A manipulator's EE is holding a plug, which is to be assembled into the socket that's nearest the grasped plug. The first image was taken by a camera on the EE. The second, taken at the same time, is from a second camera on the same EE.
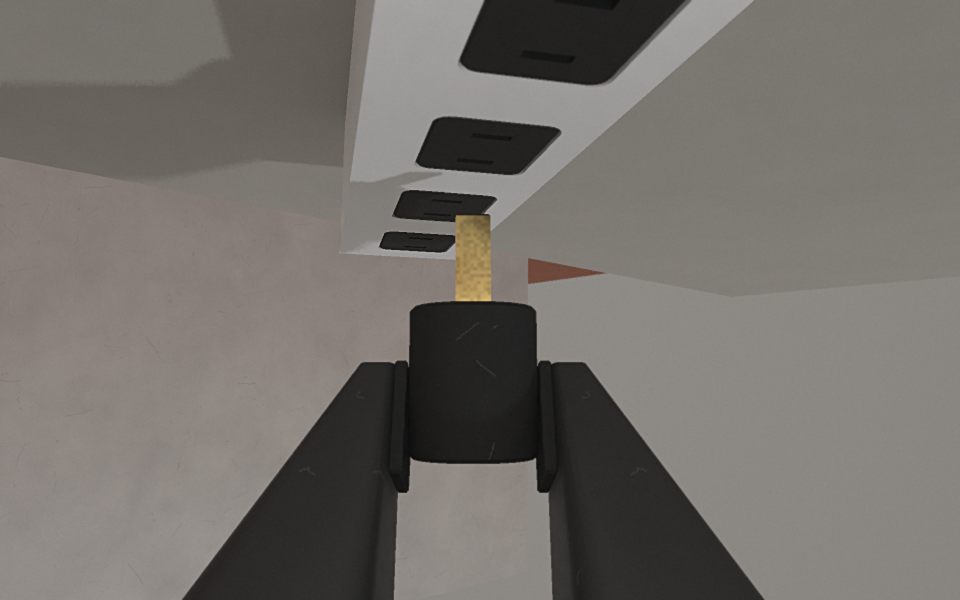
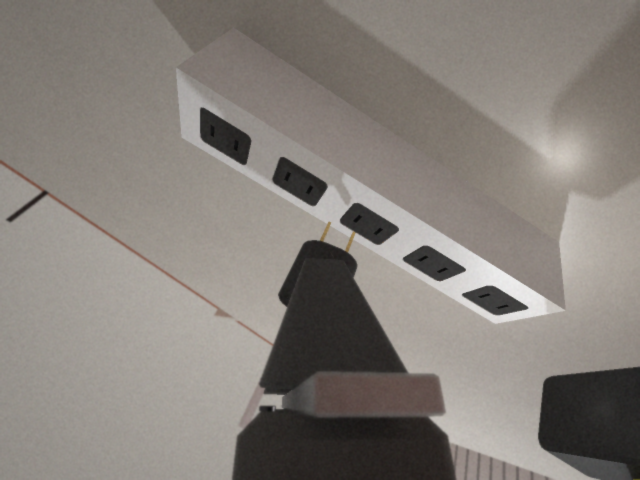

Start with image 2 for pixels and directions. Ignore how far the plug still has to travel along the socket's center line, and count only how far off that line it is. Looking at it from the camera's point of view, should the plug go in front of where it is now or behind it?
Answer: behind
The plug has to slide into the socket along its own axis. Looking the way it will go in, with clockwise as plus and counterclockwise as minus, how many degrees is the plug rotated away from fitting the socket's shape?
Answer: -13°
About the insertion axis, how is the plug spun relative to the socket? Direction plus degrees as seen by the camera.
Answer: CCW 13°
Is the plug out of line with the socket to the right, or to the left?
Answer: left
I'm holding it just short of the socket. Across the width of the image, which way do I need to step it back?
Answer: To the right.
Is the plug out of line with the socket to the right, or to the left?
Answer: left
